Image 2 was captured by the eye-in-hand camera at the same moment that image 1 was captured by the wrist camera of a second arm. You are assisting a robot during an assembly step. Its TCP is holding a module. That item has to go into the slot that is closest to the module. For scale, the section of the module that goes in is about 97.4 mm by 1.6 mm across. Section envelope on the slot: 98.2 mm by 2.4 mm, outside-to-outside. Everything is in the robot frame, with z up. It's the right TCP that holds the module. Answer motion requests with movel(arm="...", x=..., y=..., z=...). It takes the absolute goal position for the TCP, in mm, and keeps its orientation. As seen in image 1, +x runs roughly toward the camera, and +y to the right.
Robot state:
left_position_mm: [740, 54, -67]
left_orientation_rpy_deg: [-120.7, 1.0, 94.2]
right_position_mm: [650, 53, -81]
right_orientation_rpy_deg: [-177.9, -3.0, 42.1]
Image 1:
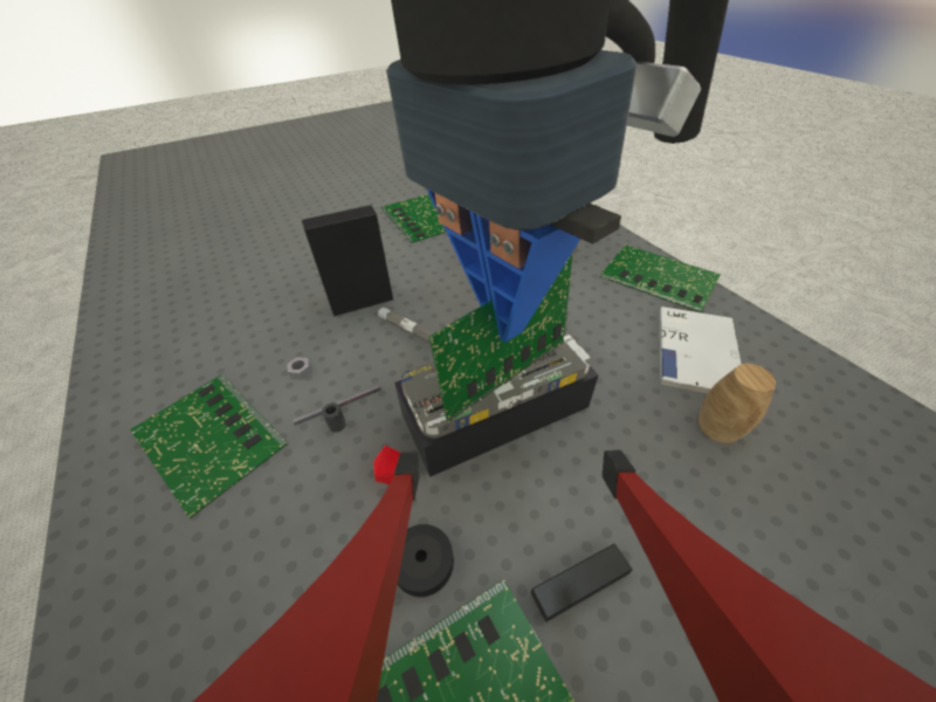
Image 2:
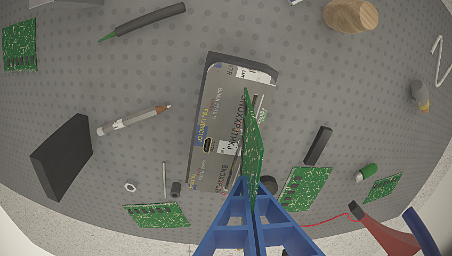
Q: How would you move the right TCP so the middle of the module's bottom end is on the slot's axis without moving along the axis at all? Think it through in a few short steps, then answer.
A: Now at [650, 53, -81]
Move by [2, -6, 0]
x: 650 + 2 = 652
y: 53 - 6 = 47
z: -81 + 0 = -81
Answer: movel(arm="right", x=652, y=47, z=-81)
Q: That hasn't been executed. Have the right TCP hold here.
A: movel(arm="right", x=650, y=53, z=-81)
